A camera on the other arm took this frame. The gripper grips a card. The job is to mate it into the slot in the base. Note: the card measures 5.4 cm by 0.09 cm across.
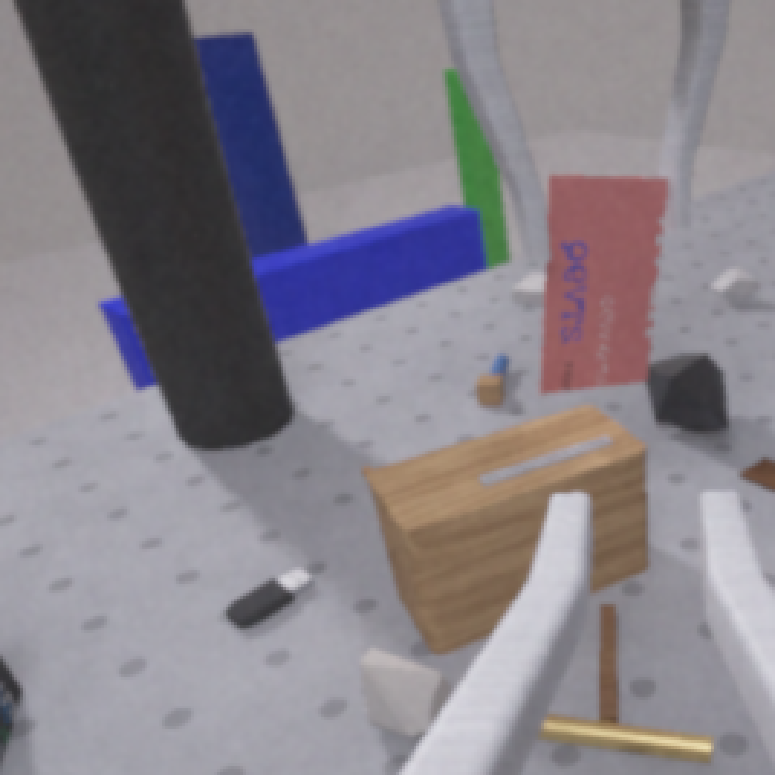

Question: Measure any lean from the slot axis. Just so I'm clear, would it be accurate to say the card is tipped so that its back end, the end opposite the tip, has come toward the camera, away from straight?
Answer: No

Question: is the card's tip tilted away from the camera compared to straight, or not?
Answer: no

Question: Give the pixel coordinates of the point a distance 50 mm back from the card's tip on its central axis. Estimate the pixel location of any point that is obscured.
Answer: (604, 271)

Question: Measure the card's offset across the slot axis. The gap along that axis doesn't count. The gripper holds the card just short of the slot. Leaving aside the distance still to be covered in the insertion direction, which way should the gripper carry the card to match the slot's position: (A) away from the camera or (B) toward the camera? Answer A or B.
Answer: B

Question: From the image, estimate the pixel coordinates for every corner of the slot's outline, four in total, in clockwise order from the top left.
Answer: (488, 477), (601, 439), (603, 441), (490, 478)

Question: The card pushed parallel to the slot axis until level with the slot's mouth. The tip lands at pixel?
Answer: (596, 411)

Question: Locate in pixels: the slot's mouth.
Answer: (547, 458)

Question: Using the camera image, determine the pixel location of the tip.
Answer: (594, 387)

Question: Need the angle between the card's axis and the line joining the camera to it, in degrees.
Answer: 70°
